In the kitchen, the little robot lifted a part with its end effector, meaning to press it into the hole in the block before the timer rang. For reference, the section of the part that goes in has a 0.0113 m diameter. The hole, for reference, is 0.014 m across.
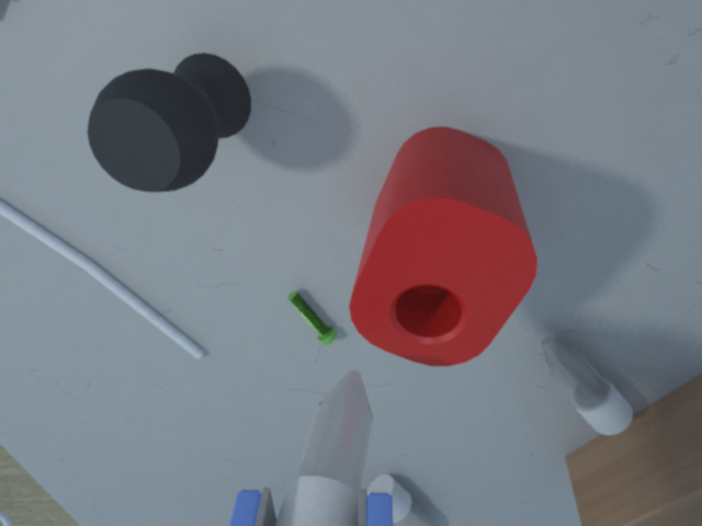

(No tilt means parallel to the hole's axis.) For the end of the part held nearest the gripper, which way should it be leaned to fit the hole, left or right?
right
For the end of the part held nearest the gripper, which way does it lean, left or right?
left
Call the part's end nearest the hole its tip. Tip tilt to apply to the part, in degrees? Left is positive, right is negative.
+2.0°
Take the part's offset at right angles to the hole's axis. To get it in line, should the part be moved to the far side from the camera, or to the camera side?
To the camera side, 11.8 mm.
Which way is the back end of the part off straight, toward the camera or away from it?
Away from the camera, by 5.7°.
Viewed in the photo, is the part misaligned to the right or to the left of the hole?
Left
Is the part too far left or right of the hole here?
left
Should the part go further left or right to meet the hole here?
right
